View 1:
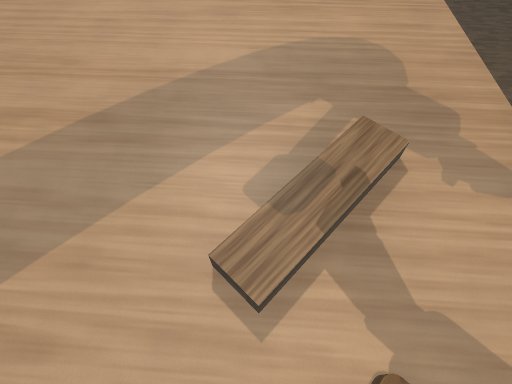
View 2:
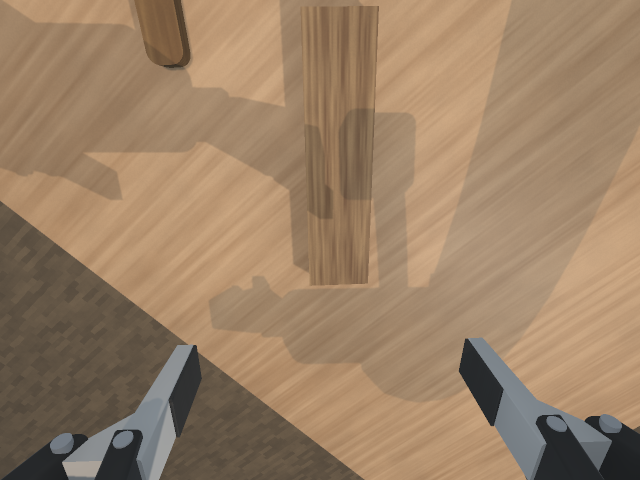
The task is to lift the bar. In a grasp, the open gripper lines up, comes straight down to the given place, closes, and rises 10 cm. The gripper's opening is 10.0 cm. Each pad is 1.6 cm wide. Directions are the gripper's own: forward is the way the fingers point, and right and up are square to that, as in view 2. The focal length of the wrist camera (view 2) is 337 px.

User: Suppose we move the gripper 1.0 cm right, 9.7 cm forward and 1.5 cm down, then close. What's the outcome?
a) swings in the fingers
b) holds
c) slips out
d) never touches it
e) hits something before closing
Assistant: b

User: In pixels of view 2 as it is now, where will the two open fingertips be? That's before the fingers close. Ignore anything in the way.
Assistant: (260, 276) and (410, 274)

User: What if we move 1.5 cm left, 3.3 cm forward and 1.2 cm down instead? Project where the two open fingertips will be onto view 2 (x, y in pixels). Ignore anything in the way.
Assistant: (191, 333) and (398, 328)

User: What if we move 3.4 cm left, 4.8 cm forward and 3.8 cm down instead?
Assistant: (169, 357) and (352, 352)

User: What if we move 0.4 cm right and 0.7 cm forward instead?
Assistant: (214, 348) and (462, 342)

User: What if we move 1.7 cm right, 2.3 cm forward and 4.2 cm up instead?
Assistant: (247, 233) and (495, 231)
